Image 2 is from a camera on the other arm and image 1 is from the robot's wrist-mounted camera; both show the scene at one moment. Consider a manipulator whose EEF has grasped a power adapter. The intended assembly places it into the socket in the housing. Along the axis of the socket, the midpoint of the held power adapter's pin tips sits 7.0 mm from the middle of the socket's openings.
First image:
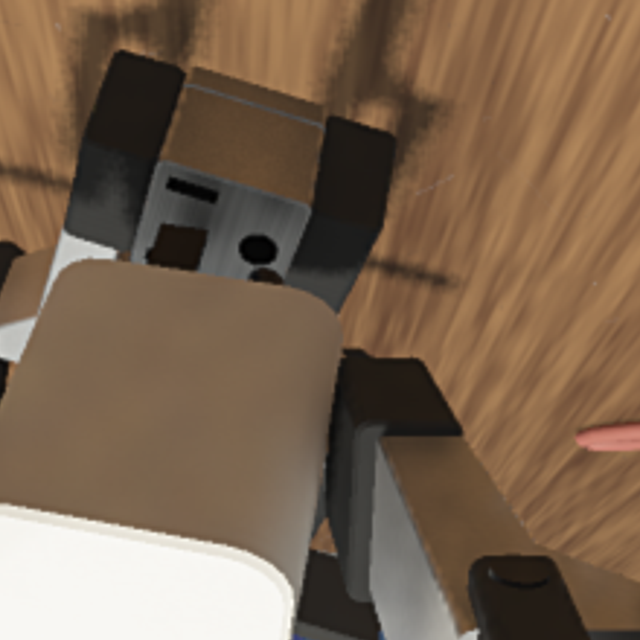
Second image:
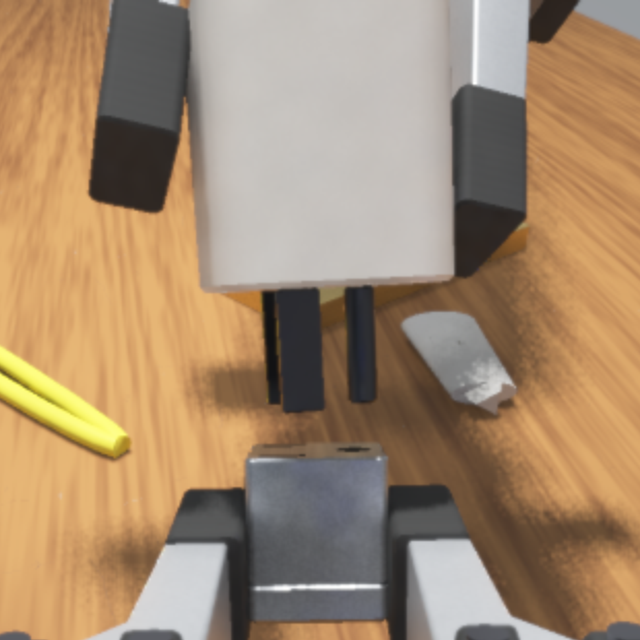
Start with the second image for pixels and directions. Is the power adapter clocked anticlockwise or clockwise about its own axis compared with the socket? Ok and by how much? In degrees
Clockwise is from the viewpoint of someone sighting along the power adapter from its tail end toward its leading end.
12.7 degrees anticlockwise
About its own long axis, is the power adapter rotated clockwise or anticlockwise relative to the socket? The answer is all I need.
Anticlockwise
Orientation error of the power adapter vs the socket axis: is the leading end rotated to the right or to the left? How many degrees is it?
1.9 degrees right
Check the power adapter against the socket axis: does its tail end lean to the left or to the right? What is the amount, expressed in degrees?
1.9 degrees left
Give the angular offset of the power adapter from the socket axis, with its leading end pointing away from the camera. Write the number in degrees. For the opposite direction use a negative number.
2.1
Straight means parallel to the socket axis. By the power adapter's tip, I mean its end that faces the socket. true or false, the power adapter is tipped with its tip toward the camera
false
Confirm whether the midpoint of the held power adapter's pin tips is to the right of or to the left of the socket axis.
Right
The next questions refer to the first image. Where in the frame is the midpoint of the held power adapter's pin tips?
(222, 272)
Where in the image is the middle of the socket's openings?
(217, 237)
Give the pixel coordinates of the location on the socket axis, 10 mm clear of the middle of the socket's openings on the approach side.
(205, 283)
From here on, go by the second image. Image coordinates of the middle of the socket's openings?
(316, 450)
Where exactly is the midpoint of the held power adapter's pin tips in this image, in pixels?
(326, 405)
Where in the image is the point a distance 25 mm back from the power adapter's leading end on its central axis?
(319, 239)
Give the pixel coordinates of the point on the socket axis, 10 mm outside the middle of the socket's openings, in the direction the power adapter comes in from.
(315, 385)
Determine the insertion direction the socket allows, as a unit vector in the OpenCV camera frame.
[0.02, 0.98, 0.17]
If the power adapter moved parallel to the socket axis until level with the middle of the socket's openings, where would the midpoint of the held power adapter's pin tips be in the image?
(327, 449)
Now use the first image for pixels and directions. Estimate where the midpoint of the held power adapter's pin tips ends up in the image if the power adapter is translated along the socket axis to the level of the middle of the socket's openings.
(230, 240)
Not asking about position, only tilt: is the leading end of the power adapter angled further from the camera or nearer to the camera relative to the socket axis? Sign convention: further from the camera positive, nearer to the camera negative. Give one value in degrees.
-1.9
